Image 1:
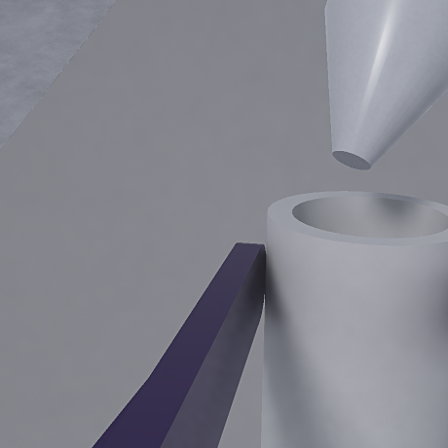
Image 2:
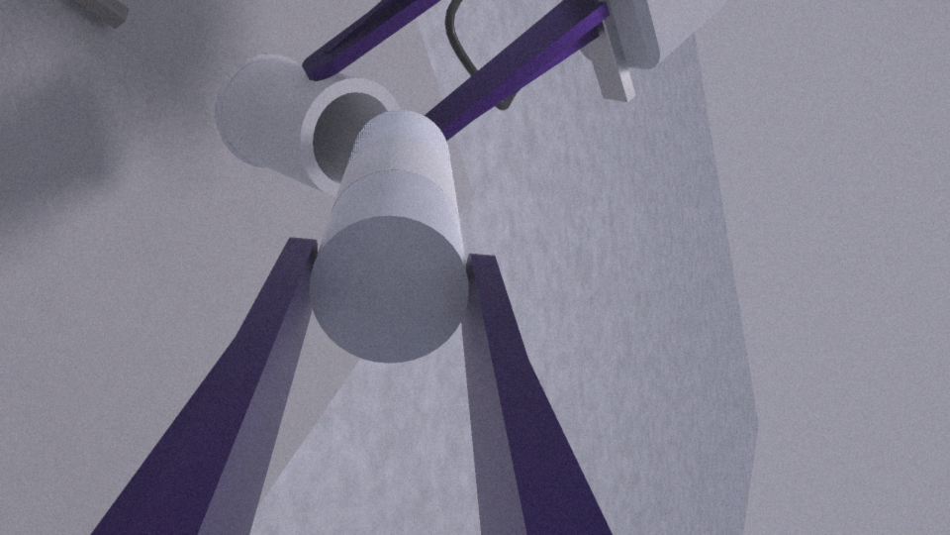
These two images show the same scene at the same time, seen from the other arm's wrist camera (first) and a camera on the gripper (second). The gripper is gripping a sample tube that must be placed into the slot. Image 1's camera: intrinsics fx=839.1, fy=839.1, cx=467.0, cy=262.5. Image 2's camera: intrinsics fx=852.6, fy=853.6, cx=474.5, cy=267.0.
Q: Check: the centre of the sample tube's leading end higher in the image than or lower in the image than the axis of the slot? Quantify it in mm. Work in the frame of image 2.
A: 4.1 mm higher
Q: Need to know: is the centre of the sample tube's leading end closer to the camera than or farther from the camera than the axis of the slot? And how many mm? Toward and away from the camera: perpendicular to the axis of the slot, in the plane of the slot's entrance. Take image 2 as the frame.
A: 8.8 mm farther
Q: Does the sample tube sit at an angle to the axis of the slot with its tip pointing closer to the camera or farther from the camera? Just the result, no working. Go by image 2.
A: Farther
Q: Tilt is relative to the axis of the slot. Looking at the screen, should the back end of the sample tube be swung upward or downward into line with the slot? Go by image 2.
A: upward
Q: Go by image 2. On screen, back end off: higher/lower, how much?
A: Lower, 12°
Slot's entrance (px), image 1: (372, 215)
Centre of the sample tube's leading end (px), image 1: (351, 160)
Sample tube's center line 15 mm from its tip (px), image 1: (381, 80)
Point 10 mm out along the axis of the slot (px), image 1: (376, 159)
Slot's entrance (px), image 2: (354, 139)
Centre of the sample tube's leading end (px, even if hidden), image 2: (402, 140)
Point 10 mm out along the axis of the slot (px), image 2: (372, 145)
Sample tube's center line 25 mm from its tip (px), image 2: (401, 159)
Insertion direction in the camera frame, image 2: [-0.62, -0.28, 0.73]
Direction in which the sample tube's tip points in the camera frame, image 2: [-0.06, -0.35, 0.94]
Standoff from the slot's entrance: 11.2 mm
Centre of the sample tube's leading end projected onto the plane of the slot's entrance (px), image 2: (382, 133)
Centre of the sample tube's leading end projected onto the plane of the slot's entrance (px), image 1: (347, 227)
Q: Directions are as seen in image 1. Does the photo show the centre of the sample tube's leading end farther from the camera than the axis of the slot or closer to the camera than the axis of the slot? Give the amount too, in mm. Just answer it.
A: 8.8 mm closer
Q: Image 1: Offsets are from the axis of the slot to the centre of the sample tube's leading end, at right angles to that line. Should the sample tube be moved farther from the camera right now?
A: Yes
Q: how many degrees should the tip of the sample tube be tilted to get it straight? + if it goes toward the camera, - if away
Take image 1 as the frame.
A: -32°
